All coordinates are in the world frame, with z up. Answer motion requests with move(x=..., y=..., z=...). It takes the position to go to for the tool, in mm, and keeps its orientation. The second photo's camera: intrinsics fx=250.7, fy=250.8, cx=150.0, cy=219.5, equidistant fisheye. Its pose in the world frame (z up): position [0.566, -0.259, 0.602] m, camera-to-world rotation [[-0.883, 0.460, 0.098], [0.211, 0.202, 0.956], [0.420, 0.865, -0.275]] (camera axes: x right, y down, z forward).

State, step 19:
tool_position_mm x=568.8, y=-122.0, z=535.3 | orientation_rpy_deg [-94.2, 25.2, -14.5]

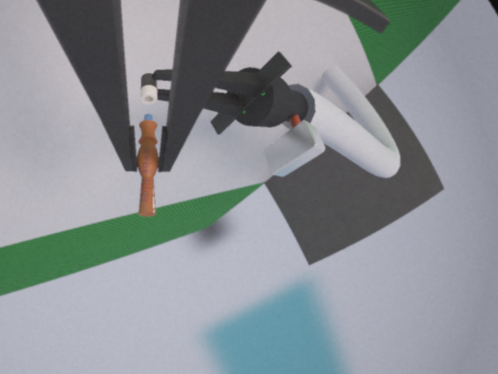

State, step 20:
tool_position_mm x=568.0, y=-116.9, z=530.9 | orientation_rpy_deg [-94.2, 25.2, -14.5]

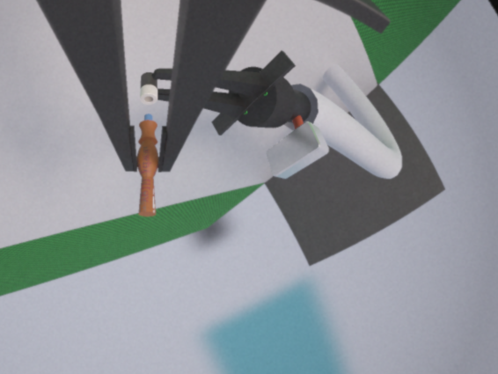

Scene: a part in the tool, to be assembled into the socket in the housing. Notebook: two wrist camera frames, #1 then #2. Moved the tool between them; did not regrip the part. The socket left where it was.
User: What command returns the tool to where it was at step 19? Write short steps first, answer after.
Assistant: Now at x=568.0, y=-116.9, z=530.9
Move by x=0.8, y=-5.1, z=4.4
x: 568.0 + 0.8 = 568.8
y: -116.9 - 5.1 = -122.0
z: 530.9 + 4.4 = 535.3
=> move(x=568.8, y=-122.0, z=535.3)
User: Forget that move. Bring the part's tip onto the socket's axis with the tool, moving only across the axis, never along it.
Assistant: move(x=568.0, y=-116.9, z=530.9)
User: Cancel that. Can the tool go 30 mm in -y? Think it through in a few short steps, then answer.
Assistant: Now at x=568.0, y=-116.9, z=530.9
Move by x=0.0, y=-30.0, z=0.0
x: 568.0 + 0.0 = 568.0
y: -116.9 - 30.0 = -146.9
z: 530.9 + 0.0 = 530.9
=> move(x=568.0, y=-146.9, z=530.9)
